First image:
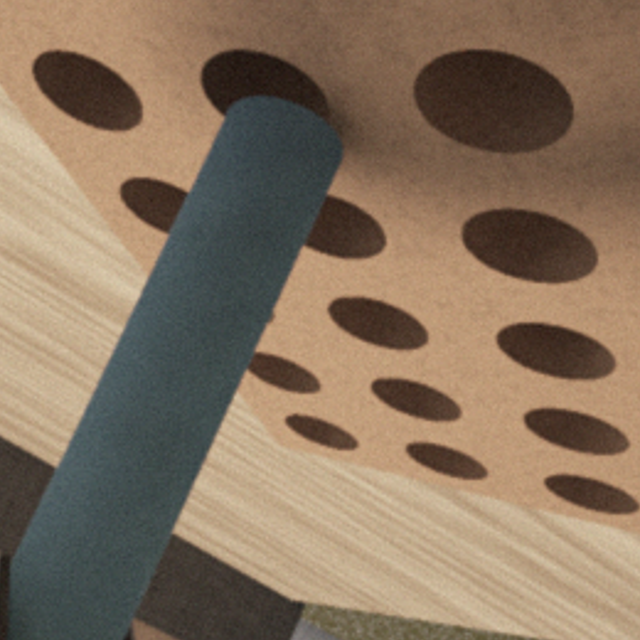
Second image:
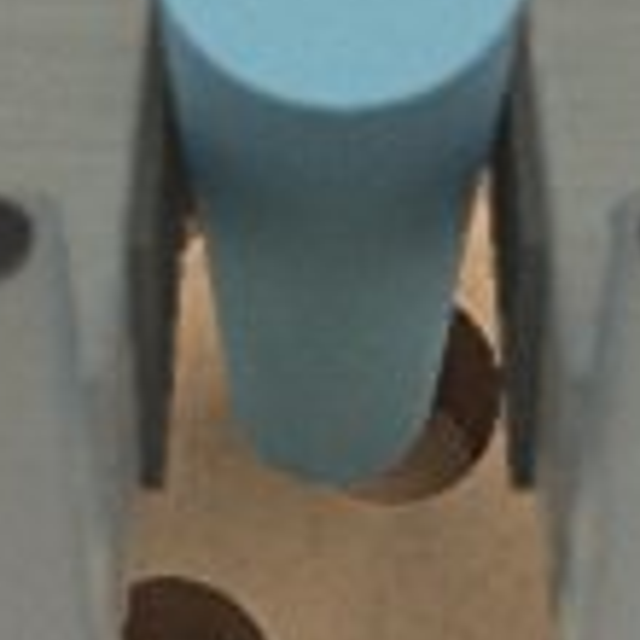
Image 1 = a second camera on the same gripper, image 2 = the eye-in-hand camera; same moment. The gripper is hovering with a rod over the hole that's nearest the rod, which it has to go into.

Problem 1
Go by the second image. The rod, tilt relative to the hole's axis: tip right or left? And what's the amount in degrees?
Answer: 0.4° left
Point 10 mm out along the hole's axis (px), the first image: [227, 175]
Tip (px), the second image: [331, 380]
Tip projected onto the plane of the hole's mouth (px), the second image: [331, 387]

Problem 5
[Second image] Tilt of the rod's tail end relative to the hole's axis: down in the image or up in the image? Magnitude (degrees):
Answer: 0.2° up

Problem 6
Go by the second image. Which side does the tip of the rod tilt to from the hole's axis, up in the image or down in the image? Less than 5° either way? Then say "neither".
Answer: neither
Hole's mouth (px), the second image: [391, 391]
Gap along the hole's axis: 3 mm
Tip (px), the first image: [283, 138]
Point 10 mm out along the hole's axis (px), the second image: [394, 363]
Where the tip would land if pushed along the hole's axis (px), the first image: [292, 118]
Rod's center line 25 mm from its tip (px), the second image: [333, 299]
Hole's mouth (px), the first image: [264, 97]
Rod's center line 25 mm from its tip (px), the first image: [191, 336]
